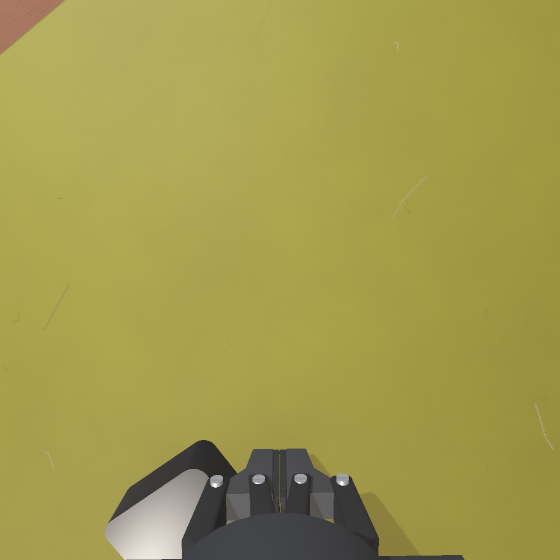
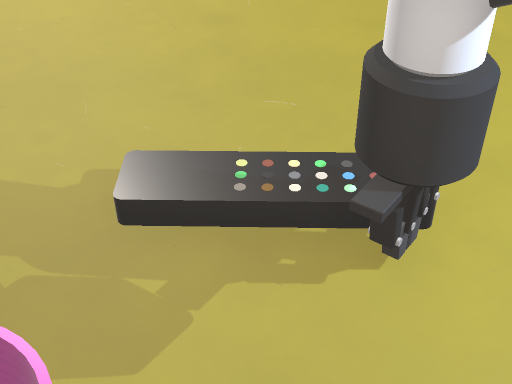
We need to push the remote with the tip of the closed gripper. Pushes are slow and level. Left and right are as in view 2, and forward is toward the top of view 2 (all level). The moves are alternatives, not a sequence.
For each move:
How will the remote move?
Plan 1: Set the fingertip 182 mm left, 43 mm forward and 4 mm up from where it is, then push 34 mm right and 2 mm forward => It slides along with almost no turn.
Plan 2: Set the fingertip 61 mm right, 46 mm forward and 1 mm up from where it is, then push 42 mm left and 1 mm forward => It slides along with almost no turn.
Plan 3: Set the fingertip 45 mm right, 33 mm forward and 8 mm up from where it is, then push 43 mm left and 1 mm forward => It slides along with almost no turn.
